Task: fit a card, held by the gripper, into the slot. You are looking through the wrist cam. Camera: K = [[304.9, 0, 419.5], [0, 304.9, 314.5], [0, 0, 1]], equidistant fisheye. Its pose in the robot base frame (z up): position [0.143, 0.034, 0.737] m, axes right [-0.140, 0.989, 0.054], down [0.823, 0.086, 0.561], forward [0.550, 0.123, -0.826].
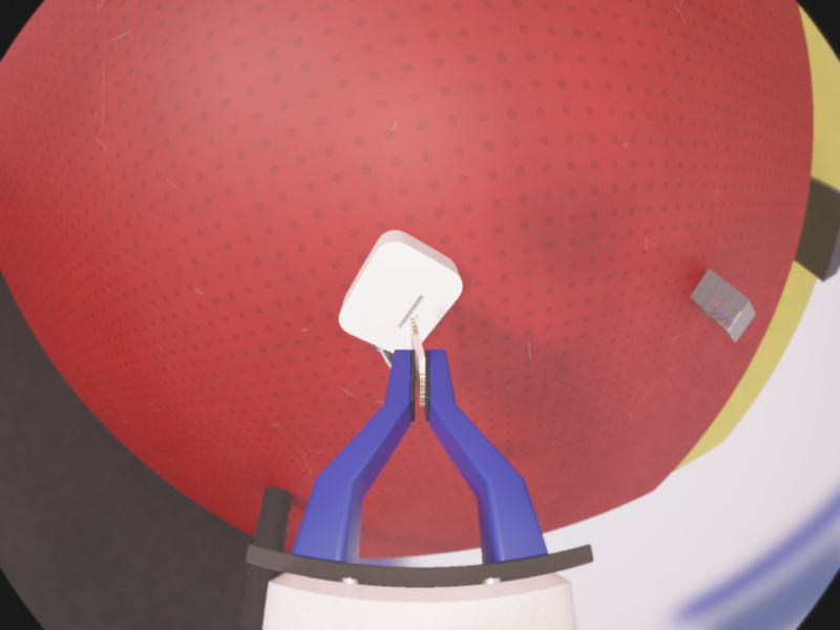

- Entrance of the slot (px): (410, 312)
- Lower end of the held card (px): (412, 339)
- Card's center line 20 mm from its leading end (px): (418, 365)
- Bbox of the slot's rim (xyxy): [396, 294, 424, 329]
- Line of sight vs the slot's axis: 34 deg
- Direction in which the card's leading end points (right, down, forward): [-0.13, -0.46, 0.88]
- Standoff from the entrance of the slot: 27.8 mm
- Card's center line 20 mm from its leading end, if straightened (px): (414, 370)
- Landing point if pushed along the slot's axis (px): (411, 307)
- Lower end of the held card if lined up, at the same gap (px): (412, 345)
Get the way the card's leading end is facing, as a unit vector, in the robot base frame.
[0.12, -0.06, -0.99]
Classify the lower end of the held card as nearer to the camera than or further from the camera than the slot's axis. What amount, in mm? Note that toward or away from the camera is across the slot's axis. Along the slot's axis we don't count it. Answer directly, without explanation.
Nearer, 3.1 mm
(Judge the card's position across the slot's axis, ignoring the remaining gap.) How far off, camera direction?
3.1 mm too close to the camera.
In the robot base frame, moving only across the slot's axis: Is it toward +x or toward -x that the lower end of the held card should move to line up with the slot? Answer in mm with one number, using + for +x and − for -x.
3.1
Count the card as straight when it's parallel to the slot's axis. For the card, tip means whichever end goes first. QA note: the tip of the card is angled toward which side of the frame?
Left
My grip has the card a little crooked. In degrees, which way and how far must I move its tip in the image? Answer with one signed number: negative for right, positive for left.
-5°
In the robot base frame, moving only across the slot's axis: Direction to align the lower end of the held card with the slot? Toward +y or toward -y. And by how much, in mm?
-y, 0.1 mm
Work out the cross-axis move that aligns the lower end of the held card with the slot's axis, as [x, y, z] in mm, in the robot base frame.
[3.1, -0.1, 0.0]
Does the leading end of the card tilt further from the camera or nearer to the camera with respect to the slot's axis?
Further
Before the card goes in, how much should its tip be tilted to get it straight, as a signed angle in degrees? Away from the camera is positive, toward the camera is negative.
-6°
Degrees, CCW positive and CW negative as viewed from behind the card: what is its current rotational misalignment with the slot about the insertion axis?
33°
